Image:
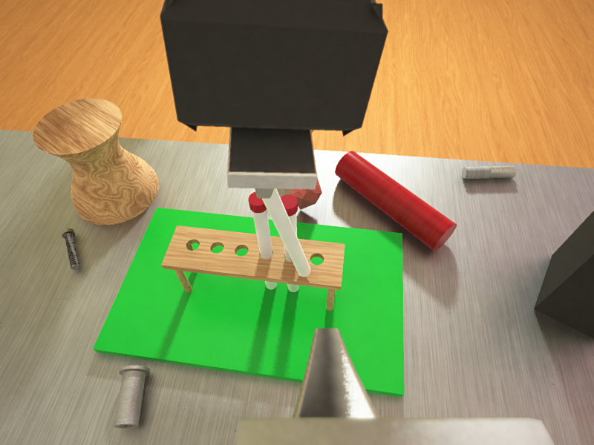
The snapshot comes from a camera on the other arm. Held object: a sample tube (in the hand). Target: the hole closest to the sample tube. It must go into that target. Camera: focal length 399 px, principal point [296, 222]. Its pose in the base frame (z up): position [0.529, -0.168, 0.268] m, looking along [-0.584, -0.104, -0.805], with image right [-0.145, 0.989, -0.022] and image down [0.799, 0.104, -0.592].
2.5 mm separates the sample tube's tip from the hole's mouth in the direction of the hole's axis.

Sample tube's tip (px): [304, 271]
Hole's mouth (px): [317, 259]
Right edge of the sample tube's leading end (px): [310, 271]
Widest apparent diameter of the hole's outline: 14 px
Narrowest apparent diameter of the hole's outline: 12 px
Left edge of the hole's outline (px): [310, 258]
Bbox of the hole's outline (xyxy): [310, 253, 324, 265]
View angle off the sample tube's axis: 32°
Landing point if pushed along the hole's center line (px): [304, 273]
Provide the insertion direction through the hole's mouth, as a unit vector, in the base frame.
[0.00, 0.00, -1.00]
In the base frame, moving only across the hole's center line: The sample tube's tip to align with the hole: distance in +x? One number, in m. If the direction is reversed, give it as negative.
-0.011
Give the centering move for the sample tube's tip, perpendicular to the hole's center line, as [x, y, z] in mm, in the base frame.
[-11.4, 6.3, 0.0]
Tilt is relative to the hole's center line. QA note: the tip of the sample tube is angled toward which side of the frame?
Right
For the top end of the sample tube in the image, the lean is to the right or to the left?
left
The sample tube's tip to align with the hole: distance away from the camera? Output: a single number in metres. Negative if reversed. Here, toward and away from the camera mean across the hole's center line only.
0.011
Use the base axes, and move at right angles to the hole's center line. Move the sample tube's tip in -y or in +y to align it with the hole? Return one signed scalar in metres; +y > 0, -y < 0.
0.006
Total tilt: 13°
